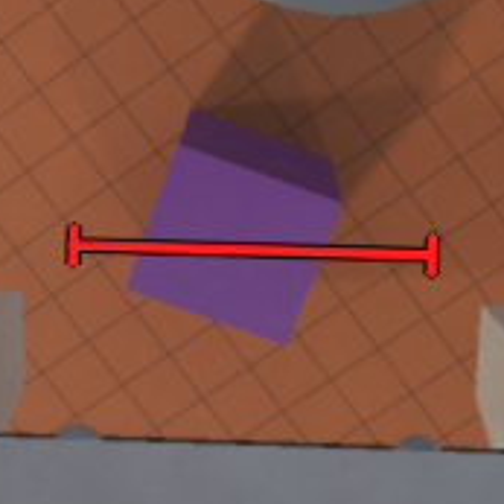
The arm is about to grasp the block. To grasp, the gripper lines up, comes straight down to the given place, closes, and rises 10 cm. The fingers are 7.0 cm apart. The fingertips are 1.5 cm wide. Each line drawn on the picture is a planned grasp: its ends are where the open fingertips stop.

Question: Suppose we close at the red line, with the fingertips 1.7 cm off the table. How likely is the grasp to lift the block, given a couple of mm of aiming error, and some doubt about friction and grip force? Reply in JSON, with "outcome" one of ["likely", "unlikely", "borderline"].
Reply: {"outcome": "likely"}
